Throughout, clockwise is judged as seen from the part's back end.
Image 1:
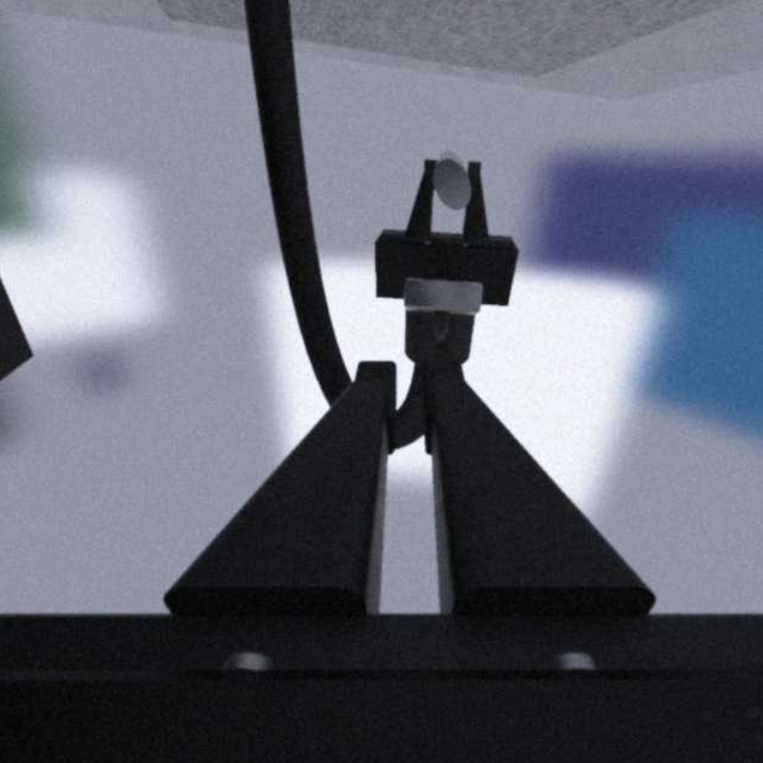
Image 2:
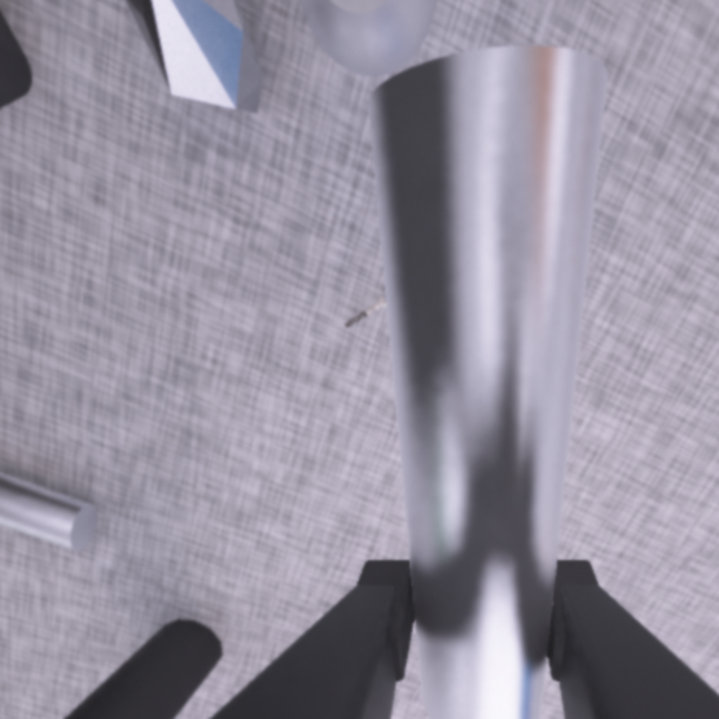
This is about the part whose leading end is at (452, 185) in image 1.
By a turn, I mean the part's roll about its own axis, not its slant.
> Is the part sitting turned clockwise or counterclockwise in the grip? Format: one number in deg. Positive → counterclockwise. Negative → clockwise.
-30
